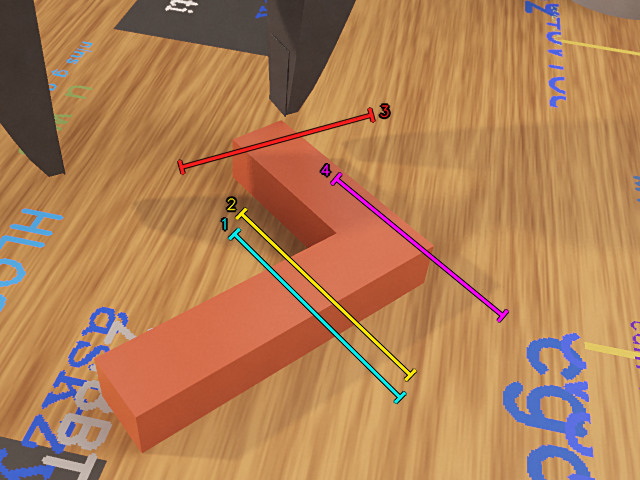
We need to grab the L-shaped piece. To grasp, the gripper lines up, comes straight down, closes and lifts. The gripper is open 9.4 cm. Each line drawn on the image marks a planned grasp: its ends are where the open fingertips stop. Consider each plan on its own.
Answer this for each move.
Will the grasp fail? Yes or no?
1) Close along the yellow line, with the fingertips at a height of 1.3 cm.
No
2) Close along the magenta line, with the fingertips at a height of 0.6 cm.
Yes
